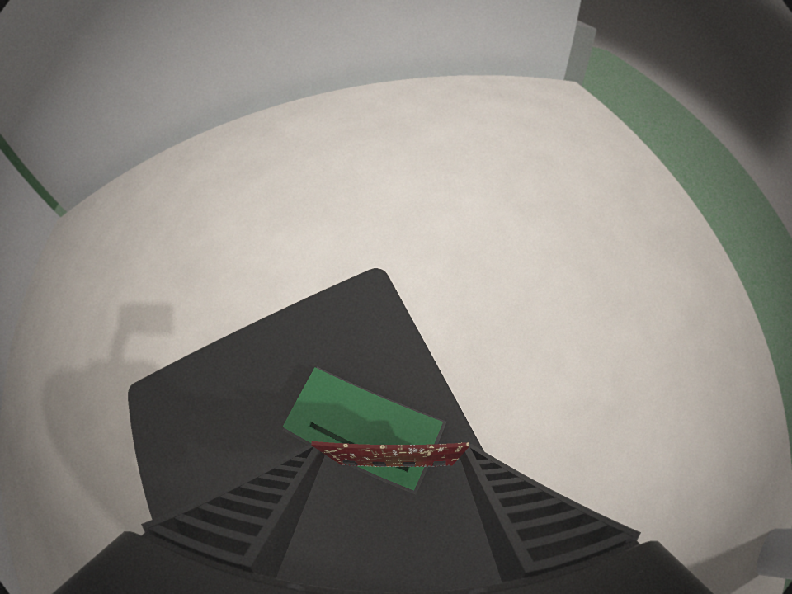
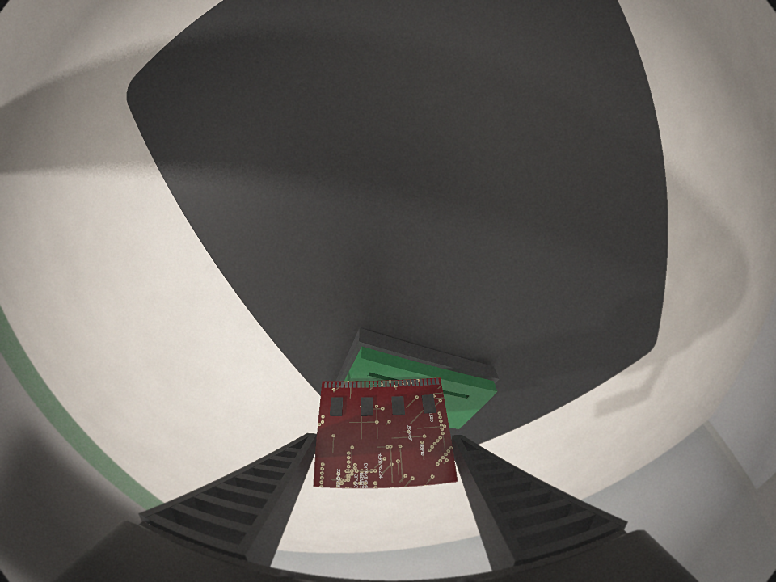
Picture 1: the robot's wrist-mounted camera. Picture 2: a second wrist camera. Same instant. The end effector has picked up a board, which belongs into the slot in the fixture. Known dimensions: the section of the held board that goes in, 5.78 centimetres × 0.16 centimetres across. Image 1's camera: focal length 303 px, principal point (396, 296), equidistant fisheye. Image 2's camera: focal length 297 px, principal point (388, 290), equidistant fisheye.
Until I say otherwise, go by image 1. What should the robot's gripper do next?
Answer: Swing the board's back end 7° down in the image, pivoting on its leading end. Twist it 23° clockwise, as seen from its back end. Shift the board 2.1 cm left and 1.0 cm up in the image. Then push it straight in.
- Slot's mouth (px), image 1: (357, 447)
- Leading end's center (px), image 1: (396, 465)
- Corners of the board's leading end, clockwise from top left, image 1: (342, 462), (450, 462), (450, 465), (342, 465)
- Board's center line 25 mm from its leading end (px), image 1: (393, 458)
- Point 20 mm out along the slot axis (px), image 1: (350, 444)
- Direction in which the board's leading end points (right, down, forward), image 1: [0.05, 0.64, 0.77]
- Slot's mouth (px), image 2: (422, 387)
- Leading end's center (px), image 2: (381, 381)
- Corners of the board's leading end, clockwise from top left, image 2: (323, 380), (438, 377), (438, 379), (324, 382)
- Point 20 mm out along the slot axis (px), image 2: (427, 419)
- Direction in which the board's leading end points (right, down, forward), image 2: [-0.04, -0.64, 0.77]
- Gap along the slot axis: 0.2 cm
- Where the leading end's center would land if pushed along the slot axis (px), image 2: (381, 377)
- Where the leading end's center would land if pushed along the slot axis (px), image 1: (396, 465)

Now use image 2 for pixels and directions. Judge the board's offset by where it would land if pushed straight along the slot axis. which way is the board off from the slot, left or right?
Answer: left

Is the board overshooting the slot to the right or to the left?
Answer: left
